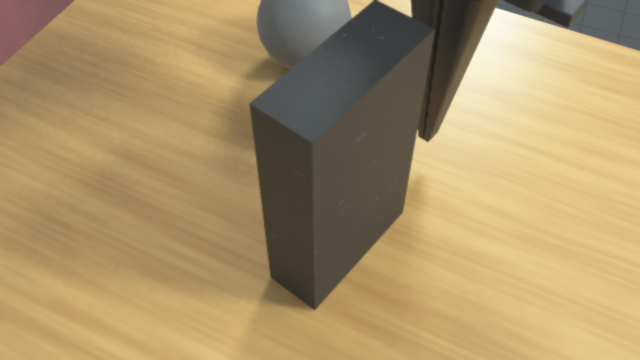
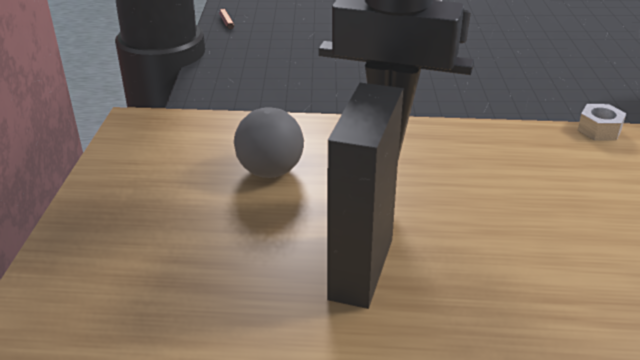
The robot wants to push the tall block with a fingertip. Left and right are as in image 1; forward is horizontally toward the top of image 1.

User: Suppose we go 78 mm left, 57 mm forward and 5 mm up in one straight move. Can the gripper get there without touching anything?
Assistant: No
